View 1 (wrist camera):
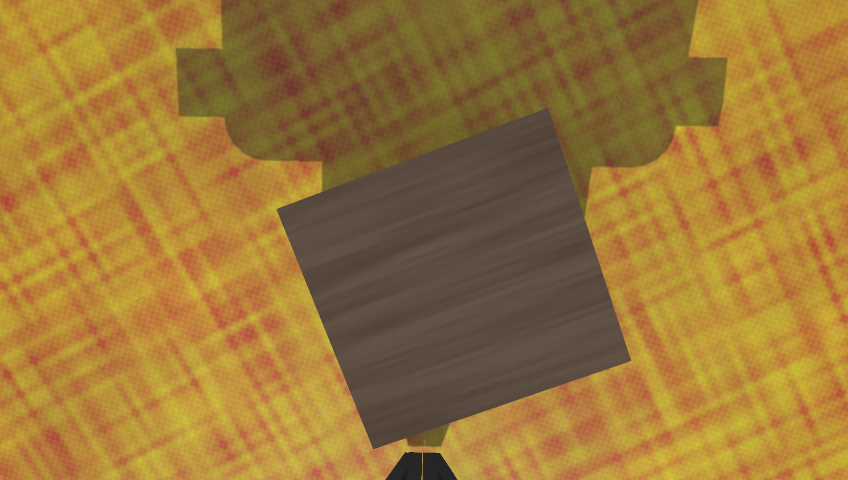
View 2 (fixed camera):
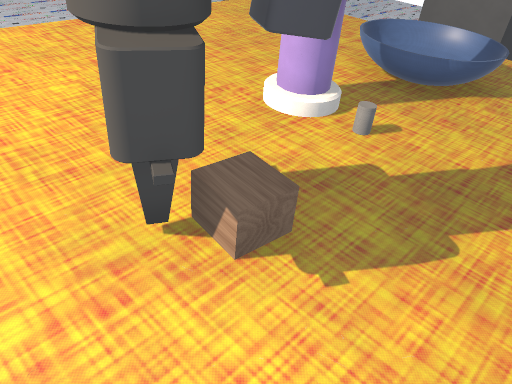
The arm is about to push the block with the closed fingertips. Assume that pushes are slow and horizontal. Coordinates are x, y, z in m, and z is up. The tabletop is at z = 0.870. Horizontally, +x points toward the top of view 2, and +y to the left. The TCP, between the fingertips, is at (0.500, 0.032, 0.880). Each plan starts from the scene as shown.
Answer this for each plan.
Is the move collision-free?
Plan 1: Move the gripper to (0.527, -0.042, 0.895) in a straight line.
No.
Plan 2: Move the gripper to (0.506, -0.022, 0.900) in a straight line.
No.
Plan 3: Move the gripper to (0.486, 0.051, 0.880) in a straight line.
Yes.
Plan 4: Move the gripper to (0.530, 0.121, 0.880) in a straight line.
Yes.
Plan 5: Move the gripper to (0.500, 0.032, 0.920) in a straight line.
Yes.
